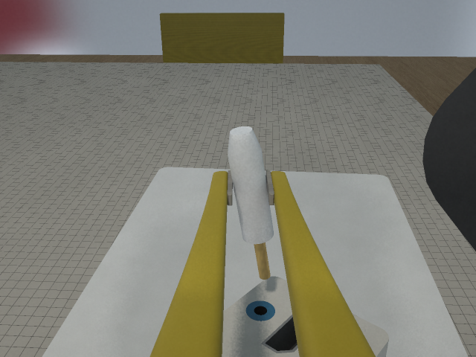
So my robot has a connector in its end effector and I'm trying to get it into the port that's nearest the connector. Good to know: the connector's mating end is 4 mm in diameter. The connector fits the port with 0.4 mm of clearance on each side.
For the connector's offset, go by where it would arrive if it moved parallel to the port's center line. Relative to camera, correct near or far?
Near
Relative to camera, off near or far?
Far
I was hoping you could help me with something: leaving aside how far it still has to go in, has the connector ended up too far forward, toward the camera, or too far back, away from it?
back
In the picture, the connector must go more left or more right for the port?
More left
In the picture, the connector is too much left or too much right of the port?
Too much right
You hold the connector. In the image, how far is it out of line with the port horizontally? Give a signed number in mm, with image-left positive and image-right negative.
-1.4 mm
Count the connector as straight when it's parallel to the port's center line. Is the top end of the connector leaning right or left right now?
Left
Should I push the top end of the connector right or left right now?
Right
